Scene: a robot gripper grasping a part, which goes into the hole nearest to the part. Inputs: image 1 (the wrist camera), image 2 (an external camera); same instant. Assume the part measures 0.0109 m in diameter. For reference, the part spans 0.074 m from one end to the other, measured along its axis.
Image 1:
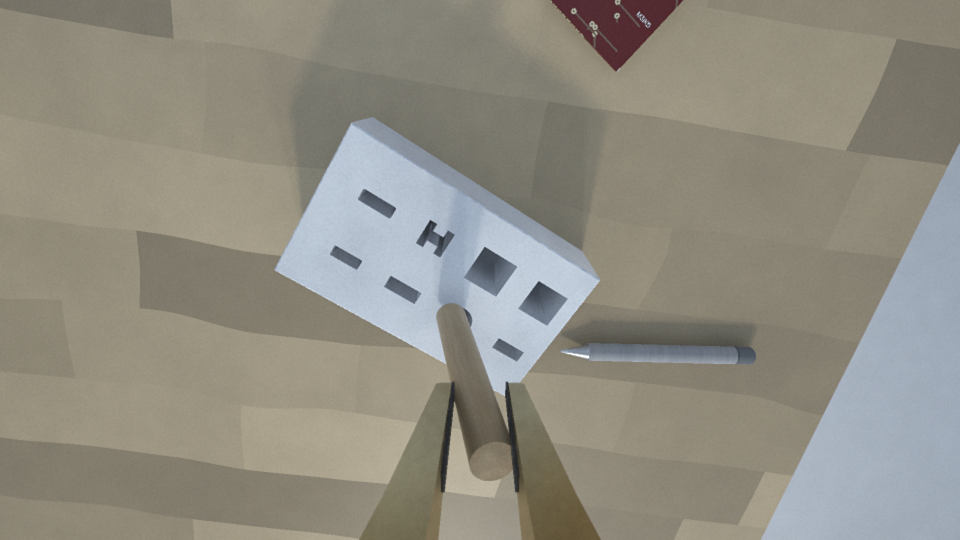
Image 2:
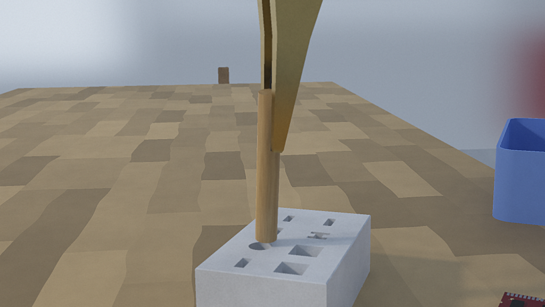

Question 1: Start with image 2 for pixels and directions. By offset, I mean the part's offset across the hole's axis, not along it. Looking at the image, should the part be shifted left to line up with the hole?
Yes
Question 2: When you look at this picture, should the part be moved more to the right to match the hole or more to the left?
left
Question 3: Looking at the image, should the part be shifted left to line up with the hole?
Yes
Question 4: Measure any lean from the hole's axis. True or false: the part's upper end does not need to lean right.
true
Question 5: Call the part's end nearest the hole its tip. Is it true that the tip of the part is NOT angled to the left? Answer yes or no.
no
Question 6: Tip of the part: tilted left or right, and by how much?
Left by 2°
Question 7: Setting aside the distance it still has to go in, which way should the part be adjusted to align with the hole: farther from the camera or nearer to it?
Nearer
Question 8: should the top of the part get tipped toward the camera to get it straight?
no
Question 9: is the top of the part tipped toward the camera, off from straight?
yes
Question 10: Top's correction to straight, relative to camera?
10° away from the camera.
